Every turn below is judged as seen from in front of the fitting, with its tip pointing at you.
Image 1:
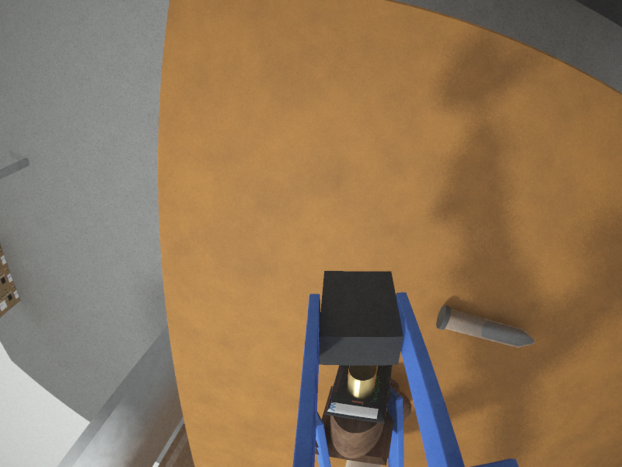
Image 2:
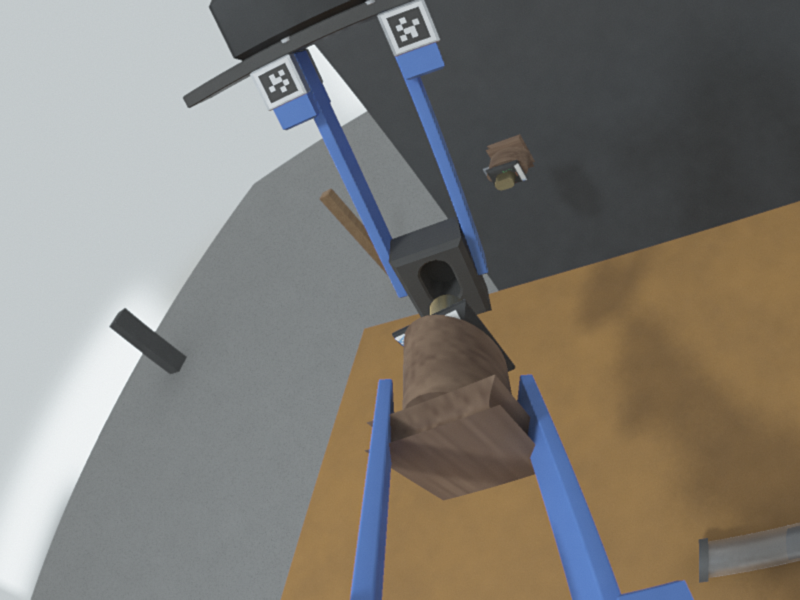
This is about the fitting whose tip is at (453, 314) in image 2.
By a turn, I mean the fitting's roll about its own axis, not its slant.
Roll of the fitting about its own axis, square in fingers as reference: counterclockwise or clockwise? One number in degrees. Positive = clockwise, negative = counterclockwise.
32
